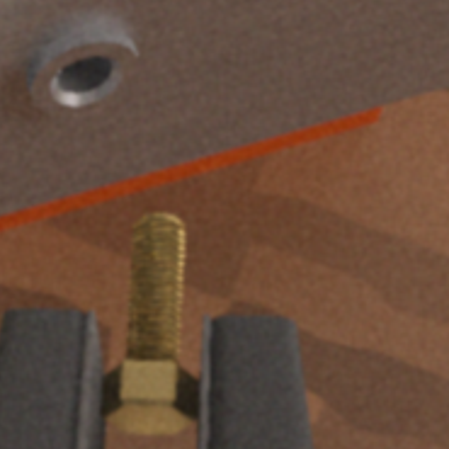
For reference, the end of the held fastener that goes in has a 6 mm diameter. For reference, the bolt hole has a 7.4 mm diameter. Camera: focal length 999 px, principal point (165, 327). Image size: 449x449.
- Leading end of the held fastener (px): (158, 226)
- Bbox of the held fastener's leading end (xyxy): [134, 212, 183, 239]
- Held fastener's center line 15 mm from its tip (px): (152, 343)
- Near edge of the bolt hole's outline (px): (80, 64)
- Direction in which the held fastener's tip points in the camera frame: [0.04, -0.90, 0.44]
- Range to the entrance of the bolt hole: 12.9 cm
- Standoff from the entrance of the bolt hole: 23.2 mm
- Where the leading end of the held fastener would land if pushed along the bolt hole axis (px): (99, 69)
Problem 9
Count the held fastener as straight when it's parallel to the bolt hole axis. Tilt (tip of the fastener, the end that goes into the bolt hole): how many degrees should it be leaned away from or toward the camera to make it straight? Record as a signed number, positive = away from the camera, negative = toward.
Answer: -7.6°
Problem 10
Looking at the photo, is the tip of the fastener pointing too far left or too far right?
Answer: It's pointing too far right.
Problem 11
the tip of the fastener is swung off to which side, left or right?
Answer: right
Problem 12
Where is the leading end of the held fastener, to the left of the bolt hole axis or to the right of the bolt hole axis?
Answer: Right
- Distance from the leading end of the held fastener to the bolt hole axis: 2.5 mm
